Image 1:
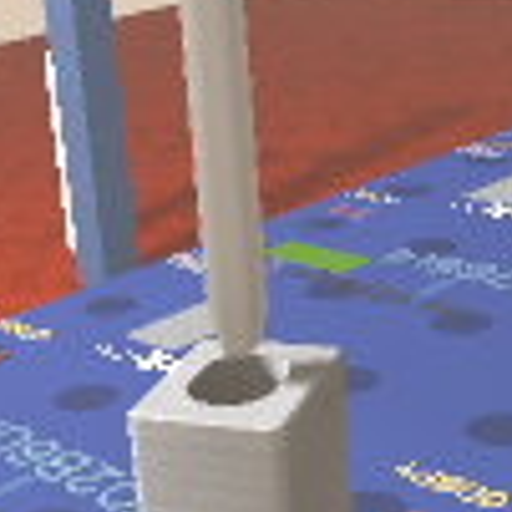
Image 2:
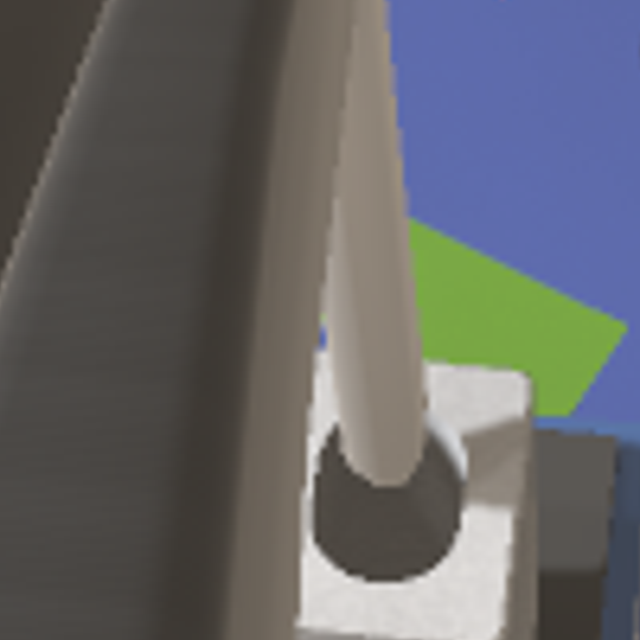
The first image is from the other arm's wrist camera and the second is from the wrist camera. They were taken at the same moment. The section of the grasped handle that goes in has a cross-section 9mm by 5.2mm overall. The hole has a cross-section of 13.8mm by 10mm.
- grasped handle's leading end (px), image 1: (242, 349)
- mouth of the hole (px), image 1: (238, 378)
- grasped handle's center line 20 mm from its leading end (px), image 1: (226, 167)
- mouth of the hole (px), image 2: (388, 491)
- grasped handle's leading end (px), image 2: (390, 454)
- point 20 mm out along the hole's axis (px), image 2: (374, 355)
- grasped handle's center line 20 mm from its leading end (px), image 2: (367, 287)
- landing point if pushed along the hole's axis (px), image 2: (392, 471)
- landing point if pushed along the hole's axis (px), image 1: (244, 372)
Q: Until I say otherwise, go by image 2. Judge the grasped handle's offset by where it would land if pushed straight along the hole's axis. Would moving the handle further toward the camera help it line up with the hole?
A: Yes
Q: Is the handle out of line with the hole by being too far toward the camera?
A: No
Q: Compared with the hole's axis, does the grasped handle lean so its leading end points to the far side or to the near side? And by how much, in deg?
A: 5° to the near side
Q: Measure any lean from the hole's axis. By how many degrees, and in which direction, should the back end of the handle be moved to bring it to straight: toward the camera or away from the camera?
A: 5°, toward the camera
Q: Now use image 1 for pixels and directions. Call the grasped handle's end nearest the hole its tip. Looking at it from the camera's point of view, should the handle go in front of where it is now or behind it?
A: front
